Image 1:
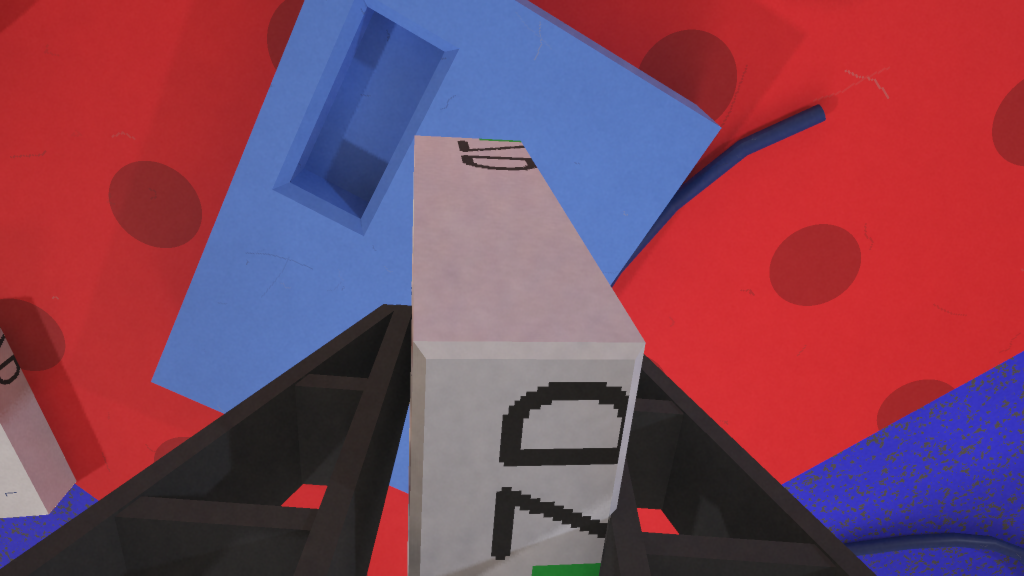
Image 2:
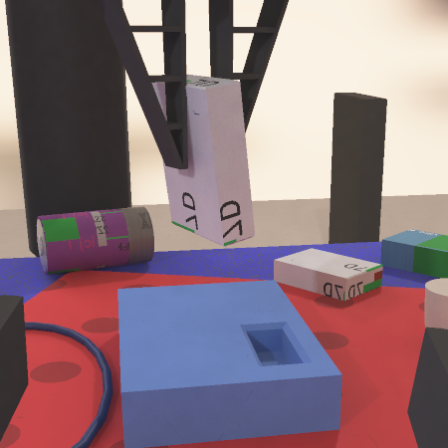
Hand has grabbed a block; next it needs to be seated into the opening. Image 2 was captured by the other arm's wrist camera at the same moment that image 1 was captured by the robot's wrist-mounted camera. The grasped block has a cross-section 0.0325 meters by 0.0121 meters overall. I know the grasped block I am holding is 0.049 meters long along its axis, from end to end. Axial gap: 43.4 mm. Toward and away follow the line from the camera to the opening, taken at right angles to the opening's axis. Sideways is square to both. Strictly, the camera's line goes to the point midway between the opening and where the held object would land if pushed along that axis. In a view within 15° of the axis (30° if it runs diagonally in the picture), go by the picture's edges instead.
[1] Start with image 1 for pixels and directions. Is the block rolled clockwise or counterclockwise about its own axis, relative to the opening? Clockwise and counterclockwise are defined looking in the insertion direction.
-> Counterclockwise
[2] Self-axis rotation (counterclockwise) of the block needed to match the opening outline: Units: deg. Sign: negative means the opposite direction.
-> -25
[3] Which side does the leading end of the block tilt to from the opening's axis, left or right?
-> Left
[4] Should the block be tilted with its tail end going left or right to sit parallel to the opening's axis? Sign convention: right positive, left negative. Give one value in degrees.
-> -6
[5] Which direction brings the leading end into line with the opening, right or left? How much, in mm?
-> Left, 22 mm
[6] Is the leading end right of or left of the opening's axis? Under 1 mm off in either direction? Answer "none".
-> Right
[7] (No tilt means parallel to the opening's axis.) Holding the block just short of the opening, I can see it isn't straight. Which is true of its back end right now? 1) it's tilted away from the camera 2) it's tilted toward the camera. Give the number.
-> 2
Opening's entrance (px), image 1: (361, 122)
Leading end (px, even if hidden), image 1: (461, 268)
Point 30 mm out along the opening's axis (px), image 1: (314, 171)
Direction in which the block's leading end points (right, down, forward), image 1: [-0.13, -0.41, 0.90]
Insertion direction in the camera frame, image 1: [0.02, -0.44, 0.90]
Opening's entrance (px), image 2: (273, 342)
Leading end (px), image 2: (212, 230)
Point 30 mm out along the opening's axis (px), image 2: (274, 263)
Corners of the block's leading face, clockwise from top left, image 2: (174, 224), (200, 216), (252, 237), (224, 246)
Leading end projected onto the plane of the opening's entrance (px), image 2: (214, 350)
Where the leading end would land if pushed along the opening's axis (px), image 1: (481, 168)
